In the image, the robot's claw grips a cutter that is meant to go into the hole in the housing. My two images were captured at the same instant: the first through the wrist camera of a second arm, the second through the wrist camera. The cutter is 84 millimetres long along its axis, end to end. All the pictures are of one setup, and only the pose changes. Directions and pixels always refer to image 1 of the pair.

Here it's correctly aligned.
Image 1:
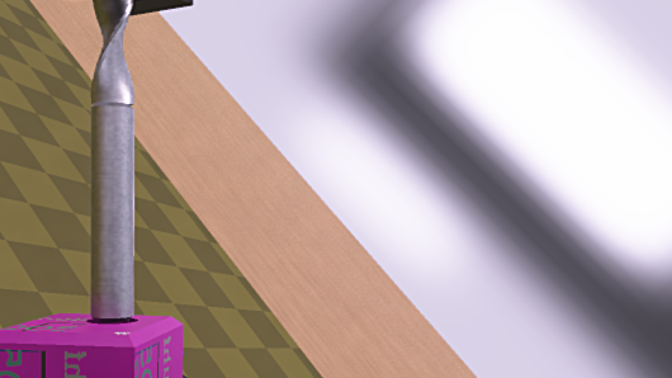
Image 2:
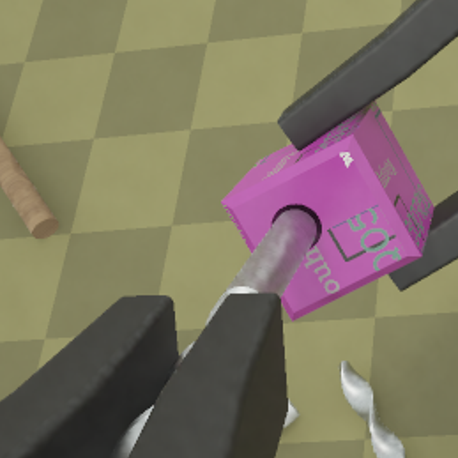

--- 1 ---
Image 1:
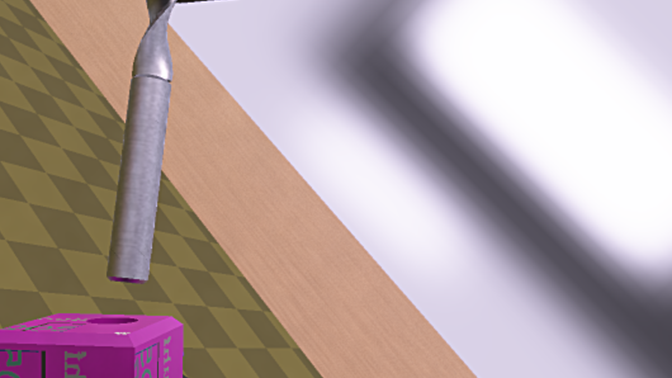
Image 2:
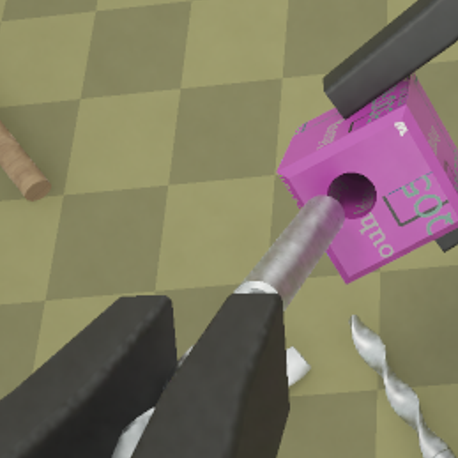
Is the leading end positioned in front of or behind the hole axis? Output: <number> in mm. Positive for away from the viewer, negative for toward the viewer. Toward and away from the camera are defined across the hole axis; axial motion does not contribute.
3.5
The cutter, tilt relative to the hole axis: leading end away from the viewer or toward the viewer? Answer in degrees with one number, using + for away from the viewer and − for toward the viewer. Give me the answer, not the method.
-5.5
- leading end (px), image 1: [126, 282]
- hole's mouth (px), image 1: [112, 320]
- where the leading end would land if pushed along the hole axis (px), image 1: [126, 317]

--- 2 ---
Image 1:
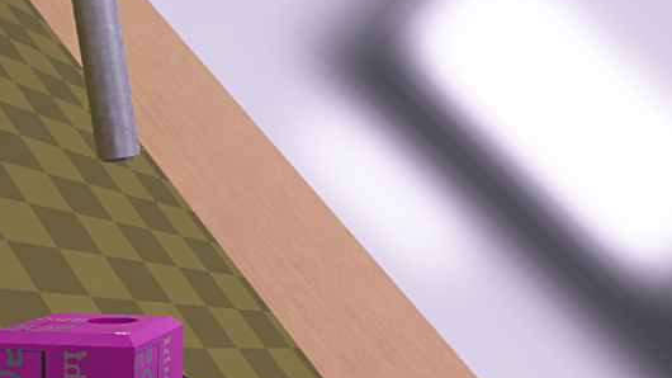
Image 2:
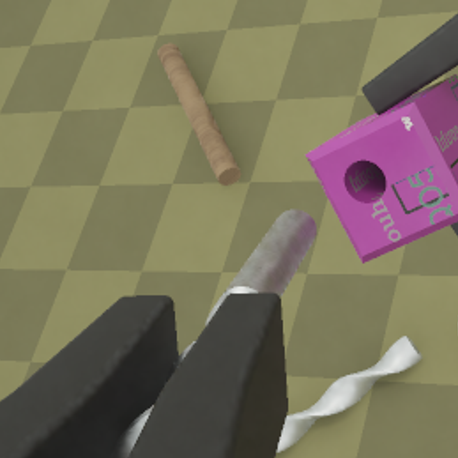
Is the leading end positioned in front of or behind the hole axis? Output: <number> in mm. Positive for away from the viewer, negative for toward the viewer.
1.3
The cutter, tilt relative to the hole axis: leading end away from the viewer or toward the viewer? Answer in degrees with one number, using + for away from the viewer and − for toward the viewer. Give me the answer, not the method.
9.4
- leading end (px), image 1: [119, 159]
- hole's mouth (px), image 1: [112, 320]
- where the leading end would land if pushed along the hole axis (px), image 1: [119, 319]
